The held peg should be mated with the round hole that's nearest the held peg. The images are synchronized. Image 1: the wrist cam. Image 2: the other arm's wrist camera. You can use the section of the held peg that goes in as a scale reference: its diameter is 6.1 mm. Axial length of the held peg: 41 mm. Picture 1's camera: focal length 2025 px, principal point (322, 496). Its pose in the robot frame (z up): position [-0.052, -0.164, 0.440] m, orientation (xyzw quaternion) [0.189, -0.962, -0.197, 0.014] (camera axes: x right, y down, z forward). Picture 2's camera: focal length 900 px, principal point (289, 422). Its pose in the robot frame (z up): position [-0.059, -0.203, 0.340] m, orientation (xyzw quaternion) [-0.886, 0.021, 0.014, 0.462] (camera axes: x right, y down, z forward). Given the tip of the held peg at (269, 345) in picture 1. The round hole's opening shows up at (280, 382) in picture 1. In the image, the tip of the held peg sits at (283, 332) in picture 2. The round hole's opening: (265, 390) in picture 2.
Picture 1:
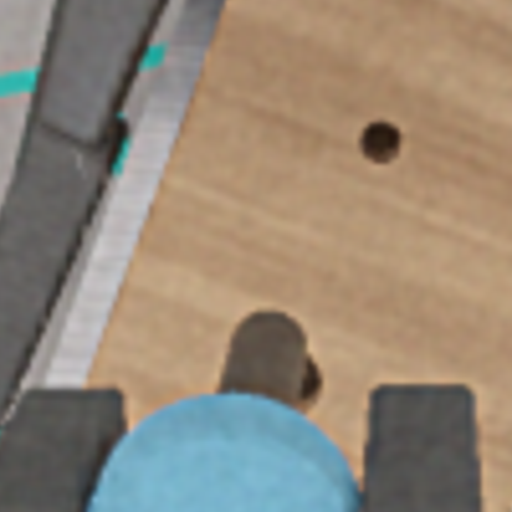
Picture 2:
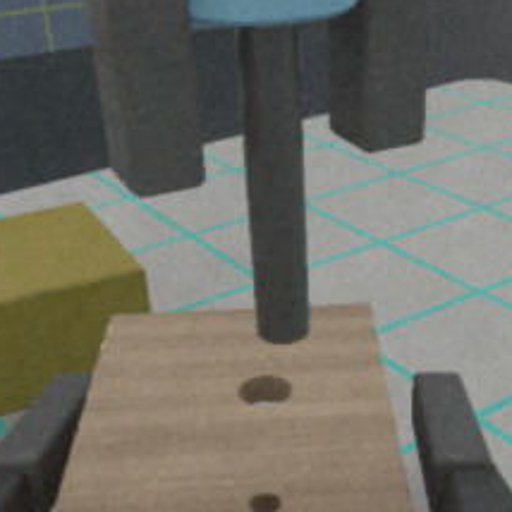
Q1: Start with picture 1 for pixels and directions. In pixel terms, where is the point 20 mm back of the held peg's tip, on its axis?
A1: (248, 436)

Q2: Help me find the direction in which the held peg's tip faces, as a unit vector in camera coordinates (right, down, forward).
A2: [0.05, -0.38, 0.92]

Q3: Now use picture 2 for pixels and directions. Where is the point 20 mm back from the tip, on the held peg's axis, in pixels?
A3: (274, 158)

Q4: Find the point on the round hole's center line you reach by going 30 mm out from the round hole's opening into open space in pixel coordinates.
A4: (248, 157)

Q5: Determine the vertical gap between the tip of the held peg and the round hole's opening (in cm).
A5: 1.2

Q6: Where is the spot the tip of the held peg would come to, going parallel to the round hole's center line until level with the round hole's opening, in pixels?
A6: (288, 419)

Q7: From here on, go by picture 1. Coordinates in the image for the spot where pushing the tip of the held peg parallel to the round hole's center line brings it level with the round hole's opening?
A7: (279, 300)

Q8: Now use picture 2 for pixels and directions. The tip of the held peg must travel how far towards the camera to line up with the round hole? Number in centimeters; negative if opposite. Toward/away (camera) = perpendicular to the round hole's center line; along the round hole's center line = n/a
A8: -0.7

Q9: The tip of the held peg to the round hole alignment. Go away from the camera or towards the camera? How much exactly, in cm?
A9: 0.7 cm away

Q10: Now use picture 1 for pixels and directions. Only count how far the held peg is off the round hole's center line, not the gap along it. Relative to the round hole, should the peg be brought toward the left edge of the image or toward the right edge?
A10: It should be brought toward the right edge.

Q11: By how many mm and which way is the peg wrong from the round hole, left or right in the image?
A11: 2 mm left
